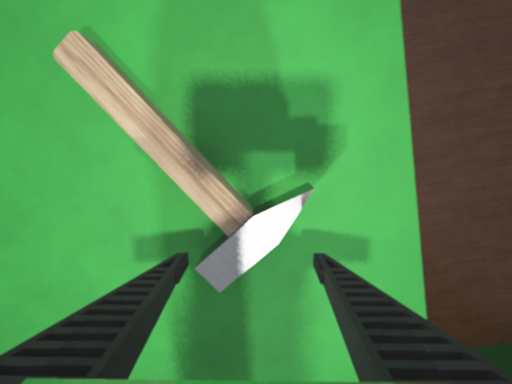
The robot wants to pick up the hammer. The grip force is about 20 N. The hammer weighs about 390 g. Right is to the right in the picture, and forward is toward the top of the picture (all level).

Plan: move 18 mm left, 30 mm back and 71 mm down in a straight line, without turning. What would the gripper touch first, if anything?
The table
